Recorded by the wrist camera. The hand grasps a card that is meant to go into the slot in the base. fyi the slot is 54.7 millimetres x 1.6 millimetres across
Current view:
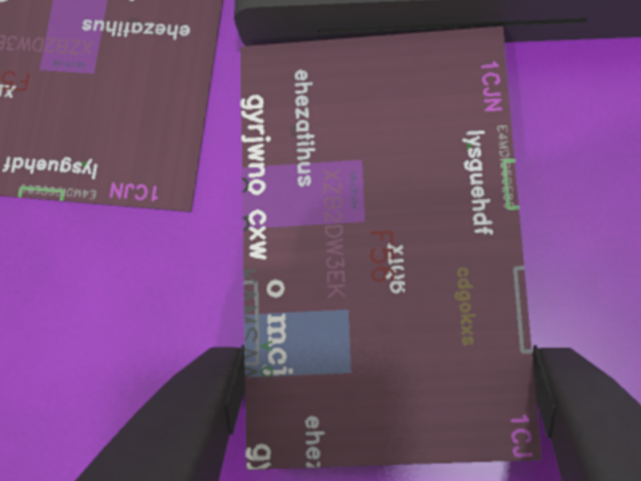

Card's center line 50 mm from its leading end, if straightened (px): [371, 274]
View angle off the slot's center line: 59°
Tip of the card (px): [369, 37]
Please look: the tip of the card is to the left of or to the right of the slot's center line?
Left
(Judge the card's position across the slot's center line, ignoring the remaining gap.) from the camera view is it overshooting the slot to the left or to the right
to the left
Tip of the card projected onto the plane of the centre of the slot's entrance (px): [369, 27]
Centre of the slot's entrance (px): [450, 25]
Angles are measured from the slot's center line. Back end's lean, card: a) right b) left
a
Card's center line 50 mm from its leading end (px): [381, 274]
